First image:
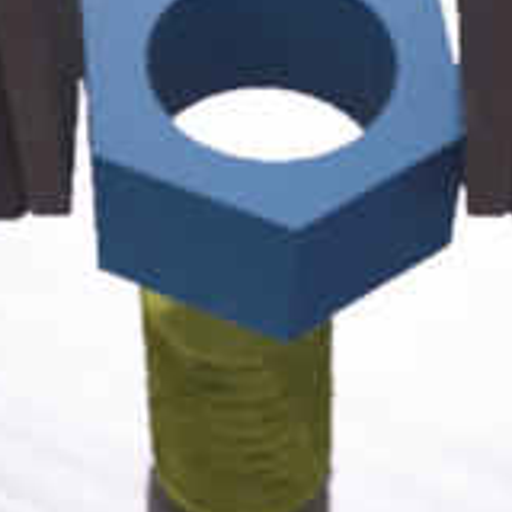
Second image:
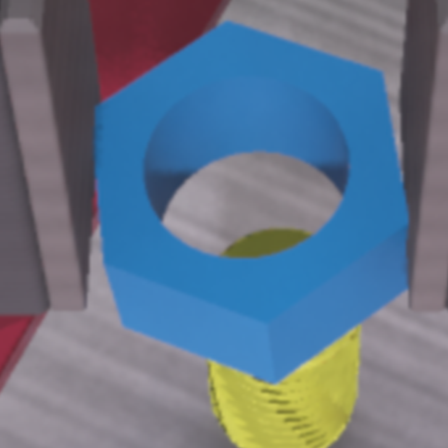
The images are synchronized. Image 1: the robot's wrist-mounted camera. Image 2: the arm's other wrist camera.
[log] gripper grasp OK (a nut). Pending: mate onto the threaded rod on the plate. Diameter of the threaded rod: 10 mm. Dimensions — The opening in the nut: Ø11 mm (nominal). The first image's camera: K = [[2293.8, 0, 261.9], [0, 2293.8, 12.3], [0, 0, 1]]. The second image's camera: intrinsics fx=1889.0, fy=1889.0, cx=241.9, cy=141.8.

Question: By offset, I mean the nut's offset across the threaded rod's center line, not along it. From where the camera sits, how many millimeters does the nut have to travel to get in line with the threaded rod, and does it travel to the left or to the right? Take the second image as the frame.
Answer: 1.4 mm, to the right
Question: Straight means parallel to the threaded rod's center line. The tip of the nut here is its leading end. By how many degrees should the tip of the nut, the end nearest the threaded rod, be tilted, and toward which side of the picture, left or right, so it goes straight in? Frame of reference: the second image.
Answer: 3° to the left
